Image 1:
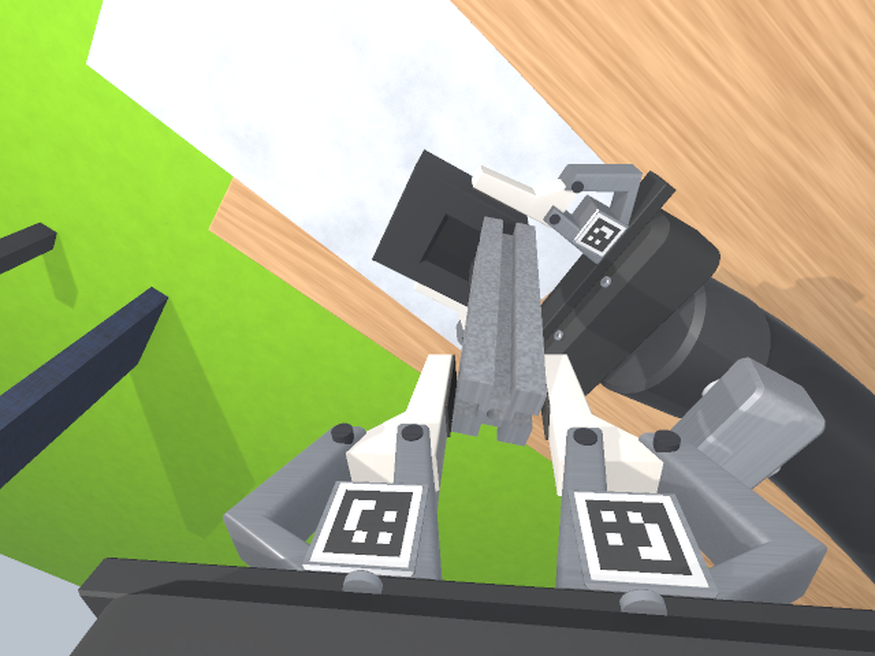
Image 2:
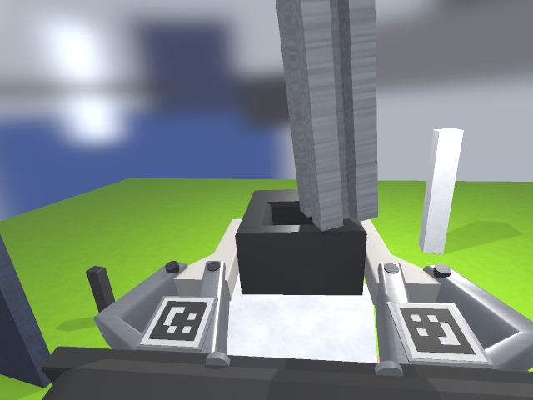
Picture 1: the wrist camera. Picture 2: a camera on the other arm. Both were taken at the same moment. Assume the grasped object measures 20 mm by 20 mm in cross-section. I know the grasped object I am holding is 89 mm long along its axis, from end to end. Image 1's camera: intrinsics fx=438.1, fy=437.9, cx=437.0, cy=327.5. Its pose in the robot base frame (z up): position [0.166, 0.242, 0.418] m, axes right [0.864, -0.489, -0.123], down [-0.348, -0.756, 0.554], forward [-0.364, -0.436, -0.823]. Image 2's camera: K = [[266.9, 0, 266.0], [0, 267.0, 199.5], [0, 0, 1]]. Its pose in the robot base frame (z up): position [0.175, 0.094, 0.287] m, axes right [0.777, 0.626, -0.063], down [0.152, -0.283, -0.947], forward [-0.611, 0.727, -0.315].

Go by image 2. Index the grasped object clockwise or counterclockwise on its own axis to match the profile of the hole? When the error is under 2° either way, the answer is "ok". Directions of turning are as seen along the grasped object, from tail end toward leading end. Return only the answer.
clockwise
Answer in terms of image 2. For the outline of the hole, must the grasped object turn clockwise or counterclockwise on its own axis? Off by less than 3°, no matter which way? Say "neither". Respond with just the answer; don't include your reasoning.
clockwise
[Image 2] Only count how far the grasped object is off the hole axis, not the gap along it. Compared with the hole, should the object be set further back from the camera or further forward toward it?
Further back
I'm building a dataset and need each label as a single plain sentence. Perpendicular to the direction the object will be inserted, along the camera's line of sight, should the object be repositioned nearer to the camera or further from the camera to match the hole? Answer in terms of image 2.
It should be repositioned further from the camera.
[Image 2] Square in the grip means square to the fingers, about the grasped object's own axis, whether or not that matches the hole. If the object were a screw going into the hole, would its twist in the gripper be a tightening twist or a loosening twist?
It would be a tightening twist of 13 degrees.
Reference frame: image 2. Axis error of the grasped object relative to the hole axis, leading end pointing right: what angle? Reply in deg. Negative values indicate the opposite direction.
+5
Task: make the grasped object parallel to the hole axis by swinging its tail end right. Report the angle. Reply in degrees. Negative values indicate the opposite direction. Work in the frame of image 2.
+5
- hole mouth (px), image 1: (458, 253)
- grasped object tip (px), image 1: (503, 243)
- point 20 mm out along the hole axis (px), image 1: (455, 275)
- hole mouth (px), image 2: (295, 211)
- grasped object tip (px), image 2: (336, 213)
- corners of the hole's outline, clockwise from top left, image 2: (271, 203), (319, 201), (324, 222), (267, 223)
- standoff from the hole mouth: 4 mm
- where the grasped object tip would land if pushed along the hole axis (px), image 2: (335, 224)
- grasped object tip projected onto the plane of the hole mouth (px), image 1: (503, 239)
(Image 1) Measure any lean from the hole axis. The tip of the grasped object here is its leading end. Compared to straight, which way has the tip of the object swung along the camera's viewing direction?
Toward the camera
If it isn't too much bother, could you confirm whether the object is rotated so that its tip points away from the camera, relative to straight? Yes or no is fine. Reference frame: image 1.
No
